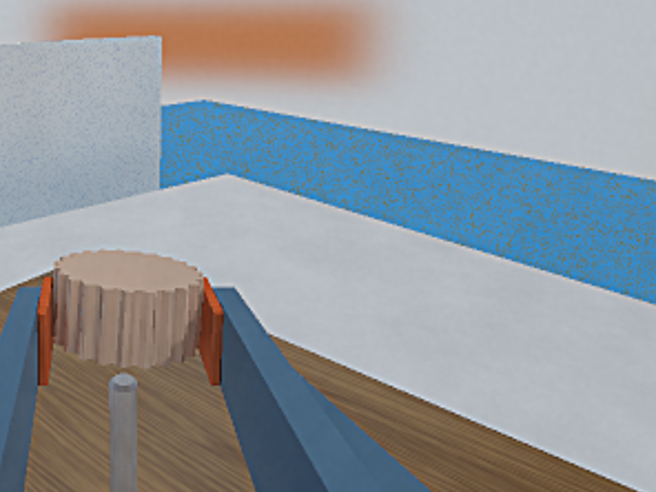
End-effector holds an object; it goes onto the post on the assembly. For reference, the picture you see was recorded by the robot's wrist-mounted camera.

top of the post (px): (123, 379)
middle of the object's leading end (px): (123, 335)
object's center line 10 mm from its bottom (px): (127, 289)
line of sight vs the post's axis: 55°
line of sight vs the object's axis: 69°
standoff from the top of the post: 14.6 mm
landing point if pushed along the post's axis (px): (123, 396)
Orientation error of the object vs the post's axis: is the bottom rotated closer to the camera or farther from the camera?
closer
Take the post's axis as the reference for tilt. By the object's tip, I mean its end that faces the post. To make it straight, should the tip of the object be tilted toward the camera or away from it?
The tip should be tilted 10° away from the camera.
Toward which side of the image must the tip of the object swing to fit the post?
Right
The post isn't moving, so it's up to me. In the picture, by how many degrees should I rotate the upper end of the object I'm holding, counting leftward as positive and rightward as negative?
4°
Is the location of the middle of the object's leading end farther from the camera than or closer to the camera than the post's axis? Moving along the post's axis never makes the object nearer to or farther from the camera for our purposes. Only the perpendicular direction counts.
closer
